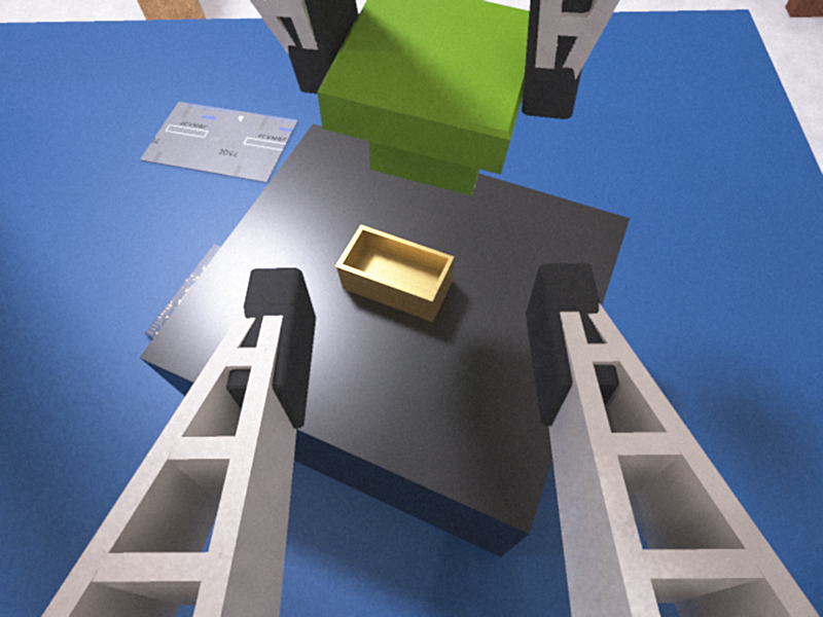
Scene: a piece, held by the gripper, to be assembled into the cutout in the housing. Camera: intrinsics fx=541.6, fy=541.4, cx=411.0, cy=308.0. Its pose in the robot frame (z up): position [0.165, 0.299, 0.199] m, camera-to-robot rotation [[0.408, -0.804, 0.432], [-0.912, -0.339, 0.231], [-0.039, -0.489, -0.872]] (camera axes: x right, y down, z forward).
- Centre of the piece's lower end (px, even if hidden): (426, 168)
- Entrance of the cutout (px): (395, 261)
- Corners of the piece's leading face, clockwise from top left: (385, 142), (478, 166), (469, 195), (373, 170)
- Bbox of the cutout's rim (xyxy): [341, 228, 449, 296]
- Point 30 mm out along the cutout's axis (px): (388, 203)
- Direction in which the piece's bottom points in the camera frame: [-0.05, 0.45, 0.89]
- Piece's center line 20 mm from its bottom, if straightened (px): (425, 110)
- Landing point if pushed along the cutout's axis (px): (428, 251)

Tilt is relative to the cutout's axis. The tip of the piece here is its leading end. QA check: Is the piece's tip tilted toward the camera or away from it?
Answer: The tip is tilted 3° away from the camera.

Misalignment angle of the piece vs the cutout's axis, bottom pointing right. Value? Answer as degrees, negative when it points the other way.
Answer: -5

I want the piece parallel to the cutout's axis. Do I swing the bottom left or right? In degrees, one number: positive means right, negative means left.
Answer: 5

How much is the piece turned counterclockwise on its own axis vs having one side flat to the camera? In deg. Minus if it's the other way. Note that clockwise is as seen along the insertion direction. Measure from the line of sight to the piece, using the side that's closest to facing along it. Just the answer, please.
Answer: -11

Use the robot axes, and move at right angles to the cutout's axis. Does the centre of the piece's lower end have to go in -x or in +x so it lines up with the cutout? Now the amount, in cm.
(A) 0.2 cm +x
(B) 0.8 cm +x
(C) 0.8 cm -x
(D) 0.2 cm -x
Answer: C

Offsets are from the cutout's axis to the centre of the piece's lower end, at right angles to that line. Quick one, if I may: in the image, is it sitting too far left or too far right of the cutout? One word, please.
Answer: right

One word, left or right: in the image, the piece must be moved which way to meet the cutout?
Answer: left

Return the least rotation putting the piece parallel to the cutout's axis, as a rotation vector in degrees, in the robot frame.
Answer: [-5, 0, 0]

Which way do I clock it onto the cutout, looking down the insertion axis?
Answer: Clockwise

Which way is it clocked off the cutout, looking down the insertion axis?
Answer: Counterclockwise

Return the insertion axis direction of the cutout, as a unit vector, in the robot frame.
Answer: [0.00, 0.00, -1.00]

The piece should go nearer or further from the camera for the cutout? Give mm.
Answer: Nearer, 3 mm.
